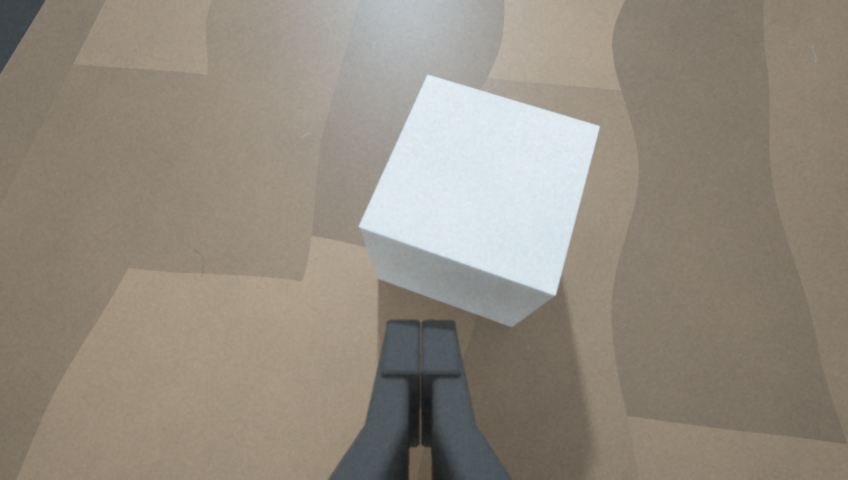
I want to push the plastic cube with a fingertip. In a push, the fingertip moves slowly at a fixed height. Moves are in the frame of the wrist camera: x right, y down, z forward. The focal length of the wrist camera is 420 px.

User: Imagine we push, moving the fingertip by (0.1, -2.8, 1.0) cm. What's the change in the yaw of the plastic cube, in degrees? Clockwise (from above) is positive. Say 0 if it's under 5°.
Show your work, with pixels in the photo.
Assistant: The push goes from (420, 356) to (425, 242).
In the photo, it goes mostly up.
The center of mass is at (473, 212).
The push's line passes left of the center of mass.
Pushing up, left of the center of mass, turns it clockwise.
Answer: 13

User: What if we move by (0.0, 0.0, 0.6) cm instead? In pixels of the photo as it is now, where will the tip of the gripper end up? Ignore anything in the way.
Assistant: (421, 349)

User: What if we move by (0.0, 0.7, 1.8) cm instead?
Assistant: (421, 364)
